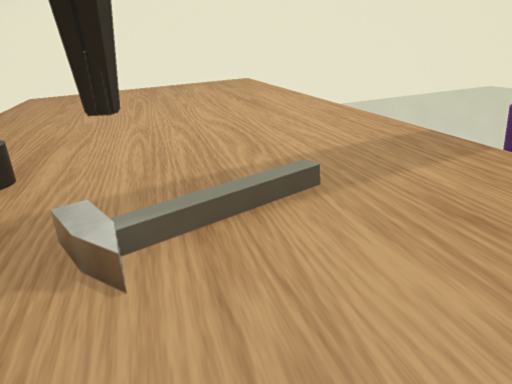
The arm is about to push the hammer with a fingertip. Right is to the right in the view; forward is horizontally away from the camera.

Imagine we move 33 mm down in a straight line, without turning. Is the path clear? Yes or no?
Yes
